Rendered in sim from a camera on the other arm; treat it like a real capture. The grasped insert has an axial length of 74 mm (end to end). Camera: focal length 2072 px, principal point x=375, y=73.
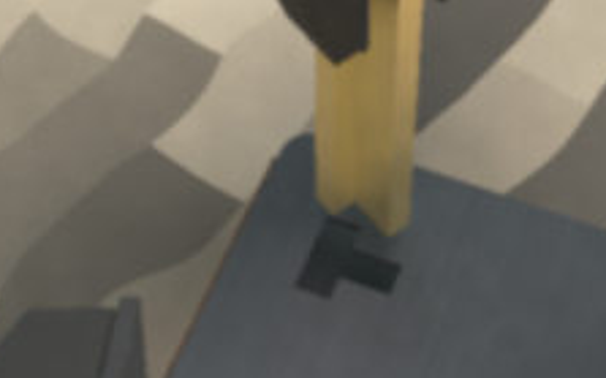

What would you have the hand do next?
Tilt the grasped insert's rear end 2° right, pivoting on its leading end. Twist it 31° counterclockwise, as seen from its rear end. Move the grasped insert 2 mm left and 7 mm towards the camera. Then slide it straight in.
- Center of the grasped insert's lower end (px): x=373, y=204
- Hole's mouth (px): x=353, y=265
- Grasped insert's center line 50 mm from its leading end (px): x=378, y=25
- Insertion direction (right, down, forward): [-0.06, 0.60, 0.80]
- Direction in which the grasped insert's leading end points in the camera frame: [-0.02, 0.57, 0.82]
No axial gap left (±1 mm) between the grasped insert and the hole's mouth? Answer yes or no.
No
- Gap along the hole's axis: 8 mm
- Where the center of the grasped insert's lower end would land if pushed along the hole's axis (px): x=370, y=229
